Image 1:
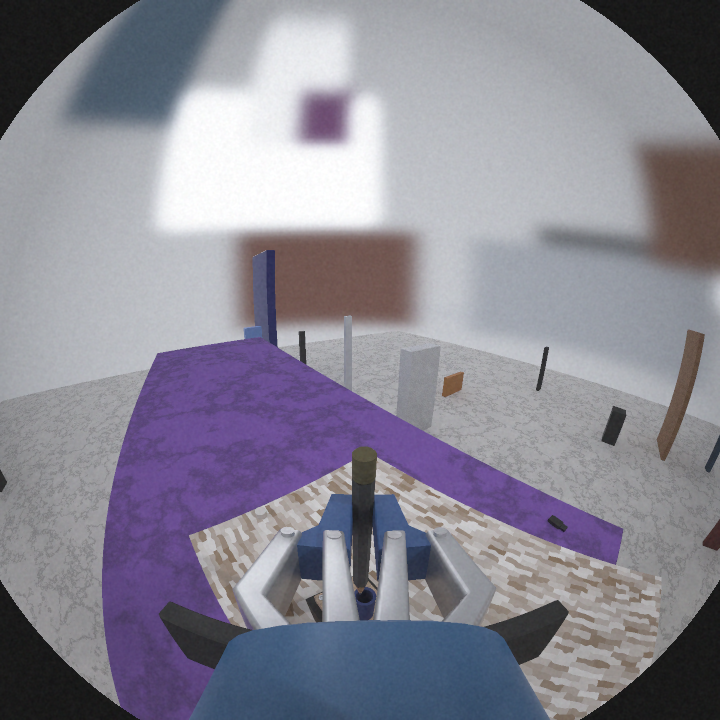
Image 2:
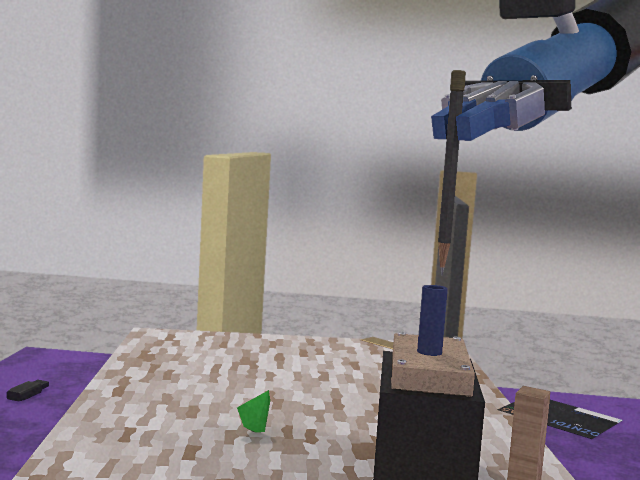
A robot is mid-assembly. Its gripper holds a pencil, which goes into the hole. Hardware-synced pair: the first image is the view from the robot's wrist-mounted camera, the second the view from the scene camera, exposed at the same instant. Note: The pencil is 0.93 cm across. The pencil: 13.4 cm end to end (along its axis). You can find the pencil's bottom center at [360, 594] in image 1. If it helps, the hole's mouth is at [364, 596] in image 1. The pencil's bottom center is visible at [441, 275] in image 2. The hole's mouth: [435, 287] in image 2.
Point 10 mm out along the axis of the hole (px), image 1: [364, 591]
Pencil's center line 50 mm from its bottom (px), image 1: [361, 563]
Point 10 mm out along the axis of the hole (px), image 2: [436, 272]
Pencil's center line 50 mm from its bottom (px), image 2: [447, 200]
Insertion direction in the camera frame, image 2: [-0.06, 0.99, 0.13]
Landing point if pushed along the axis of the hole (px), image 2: [440, 287]
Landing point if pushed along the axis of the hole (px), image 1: [360, 598]
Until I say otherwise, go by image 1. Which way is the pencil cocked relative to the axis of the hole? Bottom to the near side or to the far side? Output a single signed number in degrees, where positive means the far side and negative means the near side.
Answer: 0
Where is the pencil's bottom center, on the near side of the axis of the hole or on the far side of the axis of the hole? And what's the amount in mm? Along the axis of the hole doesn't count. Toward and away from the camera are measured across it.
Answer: Near side, 2 mm
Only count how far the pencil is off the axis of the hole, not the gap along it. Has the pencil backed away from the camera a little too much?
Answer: No
